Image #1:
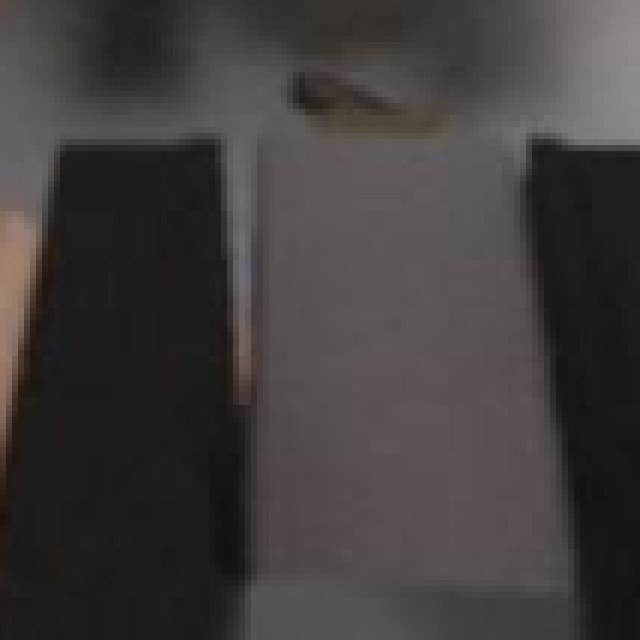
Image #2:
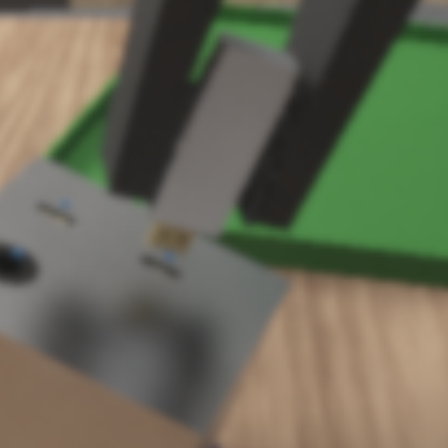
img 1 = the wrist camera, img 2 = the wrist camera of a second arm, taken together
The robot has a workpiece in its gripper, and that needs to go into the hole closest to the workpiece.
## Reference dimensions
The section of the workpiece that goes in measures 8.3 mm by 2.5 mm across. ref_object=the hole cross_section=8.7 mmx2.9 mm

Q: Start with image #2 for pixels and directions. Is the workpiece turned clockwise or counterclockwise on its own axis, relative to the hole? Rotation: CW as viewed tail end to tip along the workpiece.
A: Counterclockwise
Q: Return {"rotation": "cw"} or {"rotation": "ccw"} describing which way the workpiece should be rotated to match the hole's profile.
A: {"rotation": "cw"}
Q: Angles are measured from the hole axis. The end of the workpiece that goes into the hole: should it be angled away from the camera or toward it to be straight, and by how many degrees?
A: Away from the camera, 6°
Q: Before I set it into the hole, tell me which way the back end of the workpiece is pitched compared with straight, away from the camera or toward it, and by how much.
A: Away from the camera by 6°
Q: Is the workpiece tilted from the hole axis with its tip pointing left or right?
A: Left
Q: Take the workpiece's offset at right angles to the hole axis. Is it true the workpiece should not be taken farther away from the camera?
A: No
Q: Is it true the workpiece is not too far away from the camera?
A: Yes
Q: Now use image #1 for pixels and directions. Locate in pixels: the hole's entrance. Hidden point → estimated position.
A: (353, 110)
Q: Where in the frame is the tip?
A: (382, 127)
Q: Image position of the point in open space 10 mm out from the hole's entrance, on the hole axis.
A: (370, 190)
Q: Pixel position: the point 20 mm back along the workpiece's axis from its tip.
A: (392, 337)
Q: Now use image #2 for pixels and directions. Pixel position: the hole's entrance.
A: (160, 267)
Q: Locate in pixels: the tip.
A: (165, 247)
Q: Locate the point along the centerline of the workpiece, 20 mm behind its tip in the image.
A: (207, 157)
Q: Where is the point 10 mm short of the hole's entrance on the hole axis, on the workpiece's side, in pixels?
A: (177, 225)
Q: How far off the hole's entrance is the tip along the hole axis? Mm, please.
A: 6 mm
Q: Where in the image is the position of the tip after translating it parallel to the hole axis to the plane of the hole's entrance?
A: (156, 272)
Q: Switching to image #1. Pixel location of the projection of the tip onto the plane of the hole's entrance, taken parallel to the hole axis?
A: (371, 83)
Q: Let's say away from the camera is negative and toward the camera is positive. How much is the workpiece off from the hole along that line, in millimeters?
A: +2 mm
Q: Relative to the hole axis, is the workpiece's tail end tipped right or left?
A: Left
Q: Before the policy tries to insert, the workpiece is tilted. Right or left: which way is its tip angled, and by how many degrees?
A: Right, 6 degrees
